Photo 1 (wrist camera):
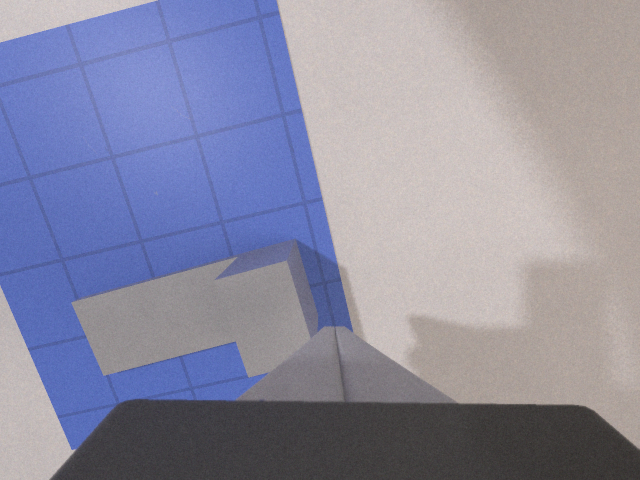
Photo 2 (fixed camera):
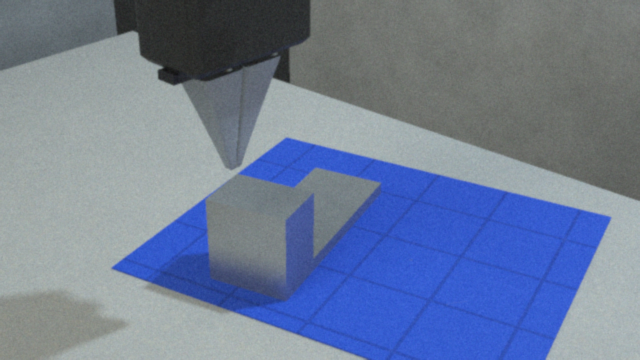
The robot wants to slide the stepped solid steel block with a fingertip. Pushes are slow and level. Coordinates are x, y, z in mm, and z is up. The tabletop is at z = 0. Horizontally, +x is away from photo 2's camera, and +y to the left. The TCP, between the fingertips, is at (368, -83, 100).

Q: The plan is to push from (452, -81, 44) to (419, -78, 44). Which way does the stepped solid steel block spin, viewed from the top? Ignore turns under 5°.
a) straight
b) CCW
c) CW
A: b
